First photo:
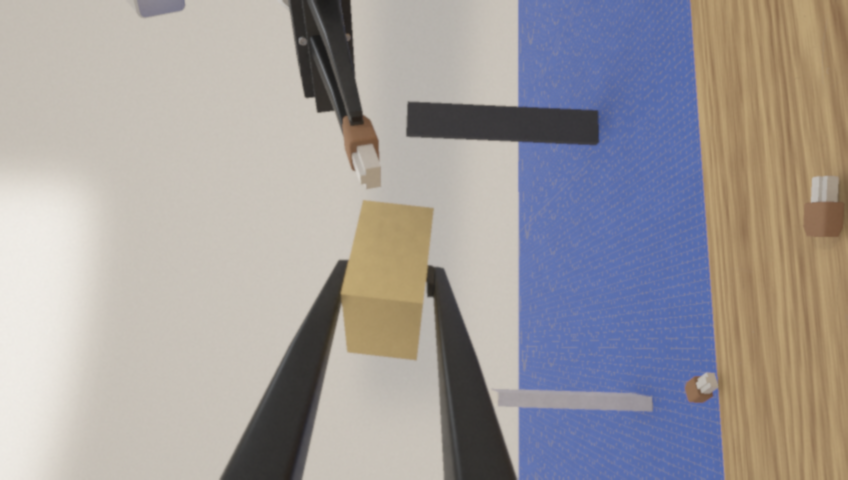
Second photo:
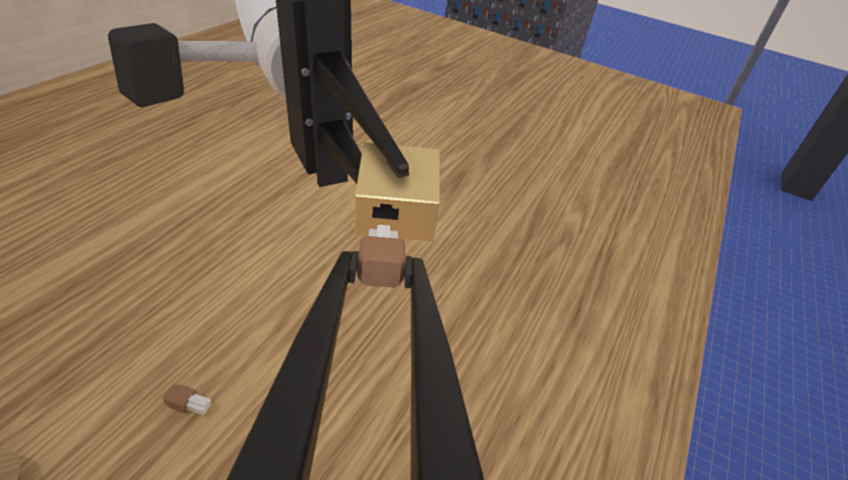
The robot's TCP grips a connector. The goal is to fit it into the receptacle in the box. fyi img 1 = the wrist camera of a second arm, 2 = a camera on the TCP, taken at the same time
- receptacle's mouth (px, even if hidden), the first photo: (388, 227)
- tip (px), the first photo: (373, 178)
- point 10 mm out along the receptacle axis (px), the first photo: (392, 208)
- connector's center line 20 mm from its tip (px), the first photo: (362, 148)
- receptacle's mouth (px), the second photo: (385, 213)
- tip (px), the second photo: (382, 237)
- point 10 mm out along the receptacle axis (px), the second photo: (384, 228)
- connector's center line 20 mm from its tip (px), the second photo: (381, 256)
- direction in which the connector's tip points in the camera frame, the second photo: [-0.05, -0.38, 0.92]
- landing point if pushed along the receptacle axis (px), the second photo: (386, 197)
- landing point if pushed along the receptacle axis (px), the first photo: (363, 224)
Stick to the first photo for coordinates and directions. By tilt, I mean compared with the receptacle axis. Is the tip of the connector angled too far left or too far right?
Too far right
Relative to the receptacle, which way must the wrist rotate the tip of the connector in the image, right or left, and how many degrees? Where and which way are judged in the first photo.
Left, 22 degrees
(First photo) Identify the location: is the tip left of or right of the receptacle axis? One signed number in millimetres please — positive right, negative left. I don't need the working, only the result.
-9.8
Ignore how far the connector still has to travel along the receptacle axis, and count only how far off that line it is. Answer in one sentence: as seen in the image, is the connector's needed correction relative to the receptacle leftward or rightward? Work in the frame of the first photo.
Its needed correction is rightward.
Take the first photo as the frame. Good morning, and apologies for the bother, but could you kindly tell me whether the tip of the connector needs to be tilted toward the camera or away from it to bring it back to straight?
Away
